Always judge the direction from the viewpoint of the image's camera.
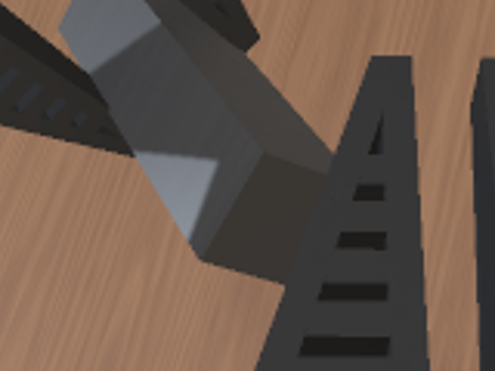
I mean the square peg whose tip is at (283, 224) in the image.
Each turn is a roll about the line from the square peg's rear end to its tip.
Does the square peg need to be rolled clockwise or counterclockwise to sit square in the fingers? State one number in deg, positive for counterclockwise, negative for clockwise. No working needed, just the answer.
-16
